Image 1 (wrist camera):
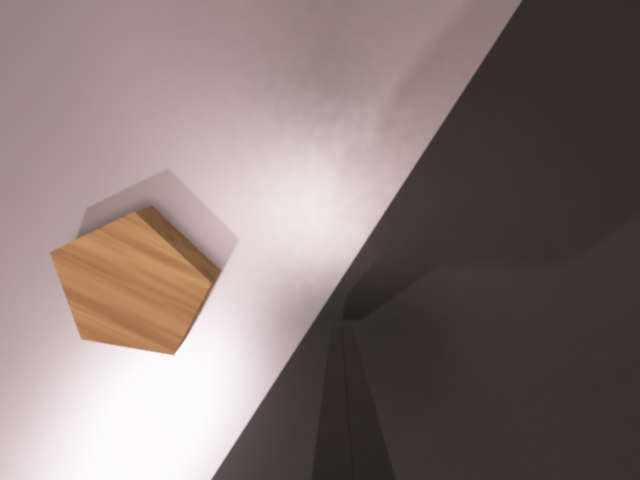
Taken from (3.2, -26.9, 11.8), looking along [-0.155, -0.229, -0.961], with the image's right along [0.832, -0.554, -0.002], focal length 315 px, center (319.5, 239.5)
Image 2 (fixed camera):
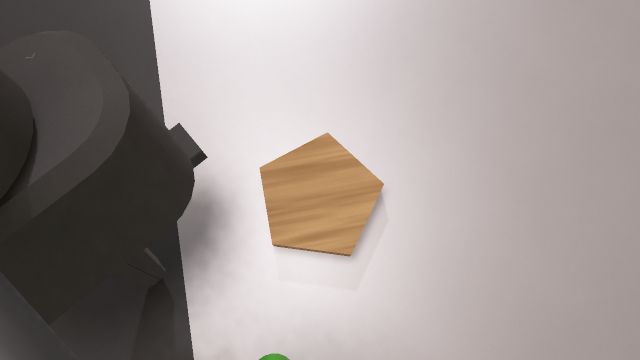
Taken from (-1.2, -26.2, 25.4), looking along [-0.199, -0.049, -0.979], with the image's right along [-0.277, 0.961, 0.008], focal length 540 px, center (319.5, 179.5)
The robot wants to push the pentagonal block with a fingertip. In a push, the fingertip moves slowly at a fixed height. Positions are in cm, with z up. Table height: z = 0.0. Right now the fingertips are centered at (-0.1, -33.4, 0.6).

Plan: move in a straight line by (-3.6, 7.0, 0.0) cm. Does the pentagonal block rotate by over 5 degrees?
Yes
